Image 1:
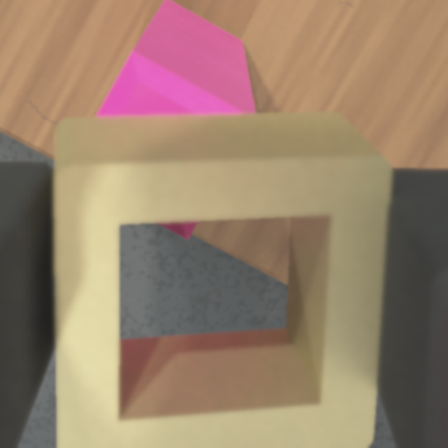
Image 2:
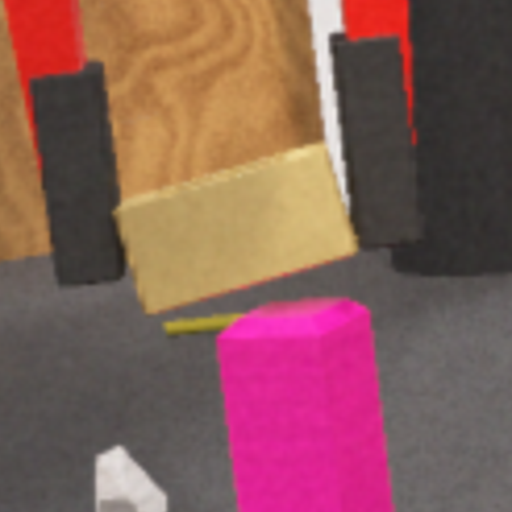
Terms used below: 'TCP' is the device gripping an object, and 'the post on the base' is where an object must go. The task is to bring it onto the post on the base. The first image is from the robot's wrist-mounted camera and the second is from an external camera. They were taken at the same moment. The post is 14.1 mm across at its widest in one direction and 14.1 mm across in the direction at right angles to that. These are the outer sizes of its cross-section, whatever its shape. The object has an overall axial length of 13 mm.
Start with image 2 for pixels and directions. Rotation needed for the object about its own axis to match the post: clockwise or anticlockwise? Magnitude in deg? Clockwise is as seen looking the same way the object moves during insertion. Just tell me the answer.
clockwise, 28.2°
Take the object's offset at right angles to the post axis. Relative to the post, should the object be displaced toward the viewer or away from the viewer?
Toward the viewer
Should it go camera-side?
Yes.
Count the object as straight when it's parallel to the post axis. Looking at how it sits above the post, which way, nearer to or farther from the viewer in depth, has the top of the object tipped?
Away from the viewer
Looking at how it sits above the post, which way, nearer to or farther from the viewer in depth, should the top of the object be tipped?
Toward the viewer
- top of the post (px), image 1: (159,151)
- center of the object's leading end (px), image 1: (201,250)
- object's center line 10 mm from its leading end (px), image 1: (218,299)
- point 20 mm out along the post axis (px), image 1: (143,215)
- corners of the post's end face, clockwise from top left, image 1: (138,82), (229,132), (179,220), (88,171)
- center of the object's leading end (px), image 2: (252,275)
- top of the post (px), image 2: (291,308)
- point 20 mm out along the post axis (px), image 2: (271,149)
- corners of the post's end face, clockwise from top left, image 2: (236,318), (274,301), (345,298), (310,316)
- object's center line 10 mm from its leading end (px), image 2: (230,200)
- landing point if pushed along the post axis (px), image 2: (255,300)
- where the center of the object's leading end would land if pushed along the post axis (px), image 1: (201,239)
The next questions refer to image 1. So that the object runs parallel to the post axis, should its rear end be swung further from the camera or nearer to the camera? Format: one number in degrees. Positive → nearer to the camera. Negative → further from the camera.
3.3
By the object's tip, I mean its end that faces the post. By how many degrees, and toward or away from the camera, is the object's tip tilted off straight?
3.3 degrees, toward the camera.
